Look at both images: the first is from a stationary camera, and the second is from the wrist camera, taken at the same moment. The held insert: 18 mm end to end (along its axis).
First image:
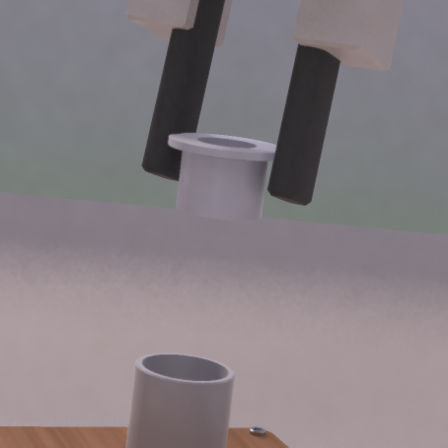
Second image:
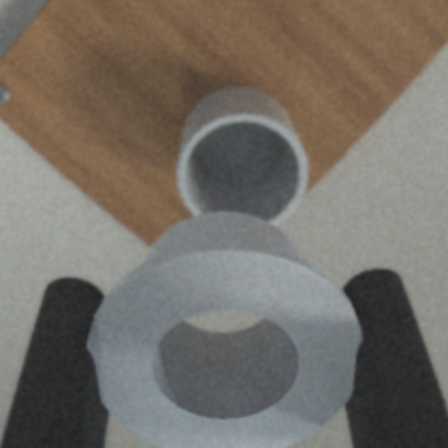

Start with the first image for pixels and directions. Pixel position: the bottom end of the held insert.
(218, 211)
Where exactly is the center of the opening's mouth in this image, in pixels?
(185, 367)
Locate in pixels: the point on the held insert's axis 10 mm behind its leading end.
(223, 173)
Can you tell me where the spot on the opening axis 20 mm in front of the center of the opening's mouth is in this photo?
(193, 292)
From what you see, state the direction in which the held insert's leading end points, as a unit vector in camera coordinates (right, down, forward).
[-0.11, 0.99, 0.09]
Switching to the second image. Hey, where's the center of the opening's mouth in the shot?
(242, 176)
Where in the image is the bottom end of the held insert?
(223, 285)
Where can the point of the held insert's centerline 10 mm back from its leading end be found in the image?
(224, 327)
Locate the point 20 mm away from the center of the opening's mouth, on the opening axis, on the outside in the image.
(248, 218)
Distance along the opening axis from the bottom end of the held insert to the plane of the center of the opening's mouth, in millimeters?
42.4 mm
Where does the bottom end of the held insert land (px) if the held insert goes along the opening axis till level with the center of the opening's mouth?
(220, 175)
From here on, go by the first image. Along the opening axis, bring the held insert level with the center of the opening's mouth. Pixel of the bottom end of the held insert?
(200, 371)
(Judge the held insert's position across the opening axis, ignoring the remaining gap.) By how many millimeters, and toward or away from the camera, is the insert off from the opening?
2.1 mm toward the camera.
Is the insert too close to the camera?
Yes.
